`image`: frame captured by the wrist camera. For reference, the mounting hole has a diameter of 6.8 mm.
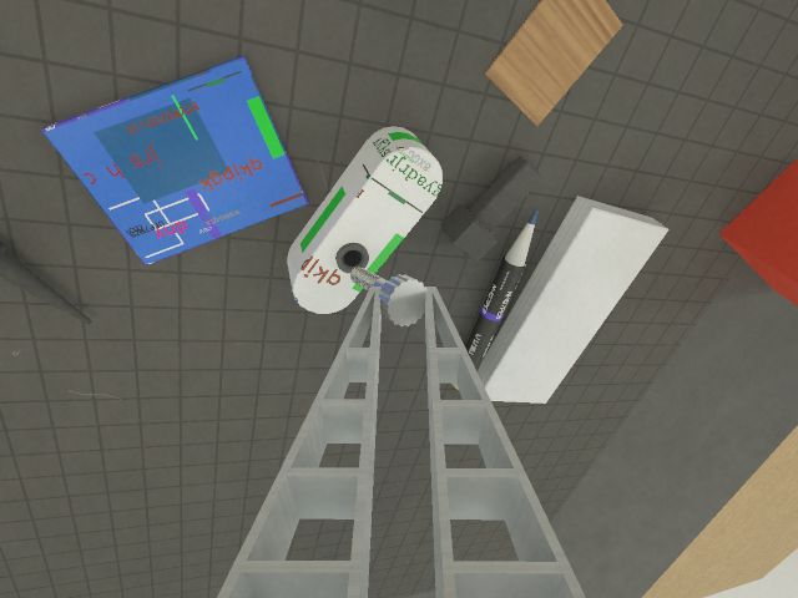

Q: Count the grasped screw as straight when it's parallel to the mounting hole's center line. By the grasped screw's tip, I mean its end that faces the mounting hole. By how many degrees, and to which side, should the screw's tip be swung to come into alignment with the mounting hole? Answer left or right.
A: 20 degrees, right

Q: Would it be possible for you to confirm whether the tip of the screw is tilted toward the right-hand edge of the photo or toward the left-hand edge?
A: It is tilted toward the left-hand edge.

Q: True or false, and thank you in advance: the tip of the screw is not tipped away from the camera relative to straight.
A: False
